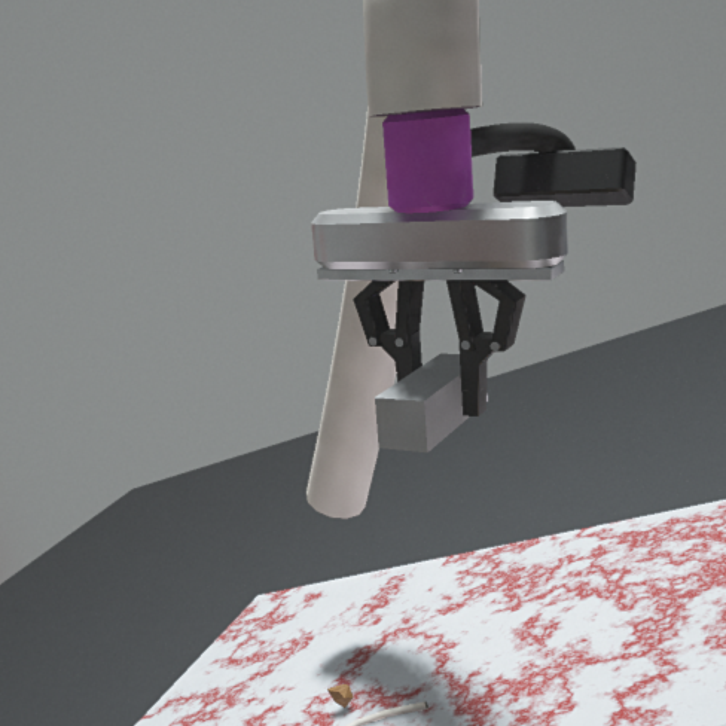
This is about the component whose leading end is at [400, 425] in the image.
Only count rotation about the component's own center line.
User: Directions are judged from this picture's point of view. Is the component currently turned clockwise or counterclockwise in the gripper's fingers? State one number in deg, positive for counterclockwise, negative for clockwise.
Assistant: 0.0
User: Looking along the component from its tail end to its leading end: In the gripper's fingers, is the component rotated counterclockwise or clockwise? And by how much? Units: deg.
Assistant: 0.0°
